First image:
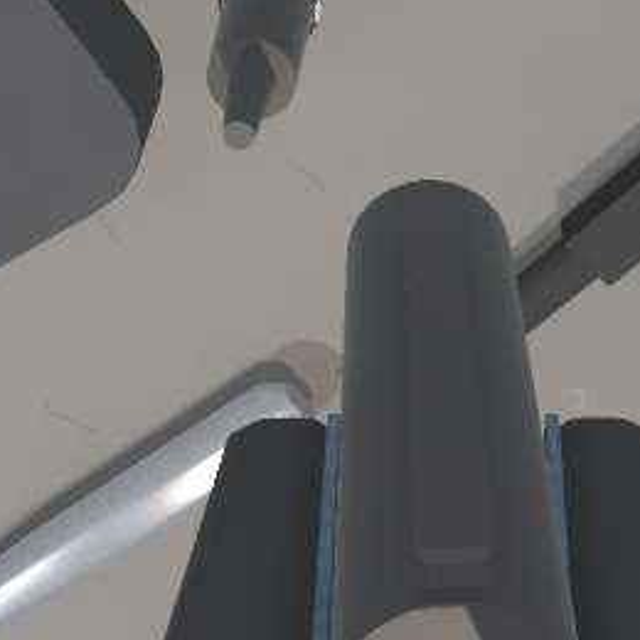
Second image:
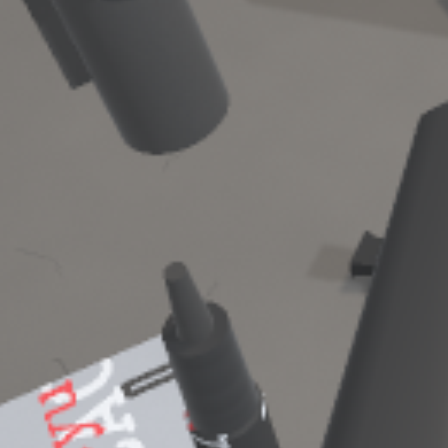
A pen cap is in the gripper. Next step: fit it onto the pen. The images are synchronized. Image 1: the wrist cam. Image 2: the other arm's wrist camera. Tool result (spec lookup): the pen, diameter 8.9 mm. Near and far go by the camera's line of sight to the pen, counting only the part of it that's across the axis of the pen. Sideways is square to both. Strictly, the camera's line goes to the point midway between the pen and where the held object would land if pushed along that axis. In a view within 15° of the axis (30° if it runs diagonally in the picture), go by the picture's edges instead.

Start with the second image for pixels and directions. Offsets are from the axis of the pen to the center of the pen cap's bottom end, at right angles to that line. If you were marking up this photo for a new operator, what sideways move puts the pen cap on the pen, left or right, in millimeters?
Left, 5.7 mm

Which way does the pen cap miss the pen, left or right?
right

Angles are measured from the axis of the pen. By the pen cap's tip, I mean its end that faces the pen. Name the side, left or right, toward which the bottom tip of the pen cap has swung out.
right

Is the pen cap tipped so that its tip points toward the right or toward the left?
Its tip points toward the right.

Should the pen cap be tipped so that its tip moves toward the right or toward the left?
Its tip should move toward the left.

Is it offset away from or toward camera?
Away
